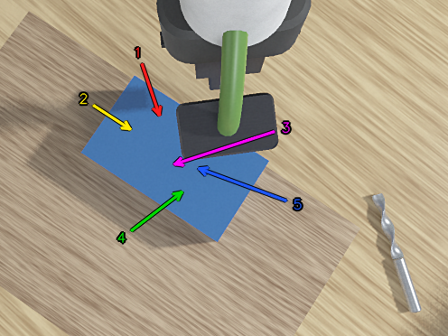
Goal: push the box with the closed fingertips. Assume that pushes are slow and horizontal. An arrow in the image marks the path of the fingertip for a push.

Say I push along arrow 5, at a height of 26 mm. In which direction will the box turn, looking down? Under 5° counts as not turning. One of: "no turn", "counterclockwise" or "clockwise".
no turn
